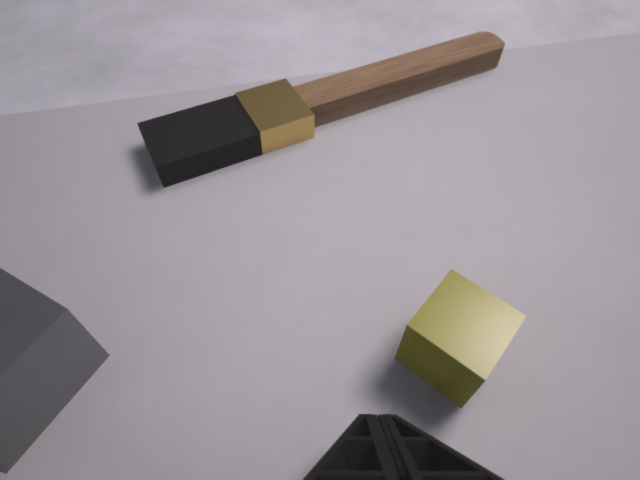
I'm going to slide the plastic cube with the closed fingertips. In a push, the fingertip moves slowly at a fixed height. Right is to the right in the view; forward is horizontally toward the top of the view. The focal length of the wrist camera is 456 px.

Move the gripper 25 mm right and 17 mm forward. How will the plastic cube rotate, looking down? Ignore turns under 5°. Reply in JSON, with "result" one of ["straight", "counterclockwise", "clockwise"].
{"result": "counterclockwise"}
